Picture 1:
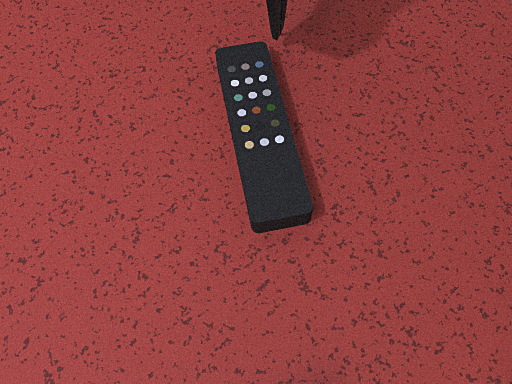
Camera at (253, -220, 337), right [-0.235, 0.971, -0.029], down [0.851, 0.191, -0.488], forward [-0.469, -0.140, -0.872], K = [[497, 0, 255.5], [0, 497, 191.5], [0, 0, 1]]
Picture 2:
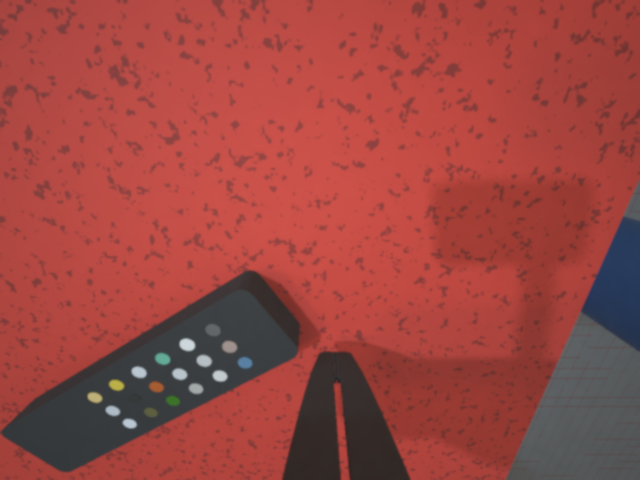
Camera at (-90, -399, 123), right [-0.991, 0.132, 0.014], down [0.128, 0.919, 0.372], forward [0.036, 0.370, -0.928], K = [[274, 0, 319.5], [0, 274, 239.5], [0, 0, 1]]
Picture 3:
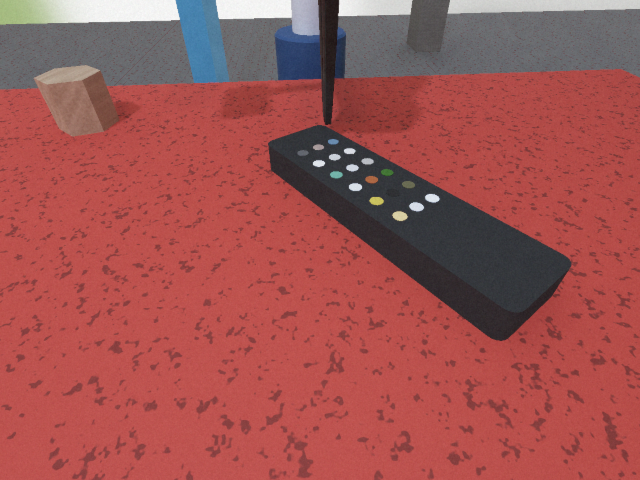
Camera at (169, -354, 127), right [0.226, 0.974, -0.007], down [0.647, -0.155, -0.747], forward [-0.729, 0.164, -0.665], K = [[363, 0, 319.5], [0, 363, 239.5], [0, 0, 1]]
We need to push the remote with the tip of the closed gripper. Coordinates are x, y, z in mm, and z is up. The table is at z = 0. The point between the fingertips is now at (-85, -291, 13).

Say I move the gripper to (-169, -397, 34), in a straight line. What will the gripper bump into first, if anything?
Nothing
